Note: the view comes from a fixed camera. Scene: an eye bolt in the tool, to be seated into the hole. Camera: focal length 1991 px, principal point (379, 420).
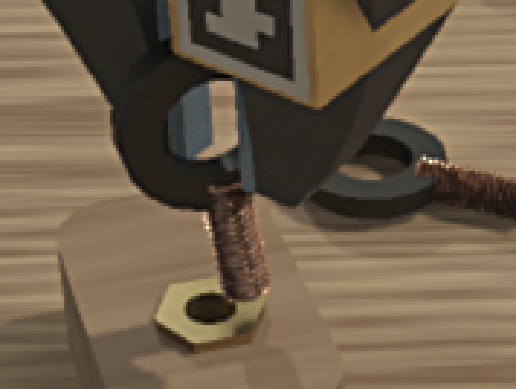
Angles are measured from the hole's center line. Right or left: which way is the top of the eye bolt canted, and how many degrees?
Left, 7 degrees
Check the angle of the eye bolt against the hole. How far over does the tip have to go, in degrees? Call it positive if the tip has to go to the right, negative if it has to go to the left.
-7°
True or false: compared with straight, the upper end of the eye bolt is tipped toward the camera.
True
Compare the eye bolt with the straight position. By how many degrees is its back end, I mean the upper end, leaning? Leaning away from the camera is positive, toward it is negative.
-3°
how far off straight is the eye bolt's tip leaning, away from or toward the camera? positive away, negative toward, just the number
+3°
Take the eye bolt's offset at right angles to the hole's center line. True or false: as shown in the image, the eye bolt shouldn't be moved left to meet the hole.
False
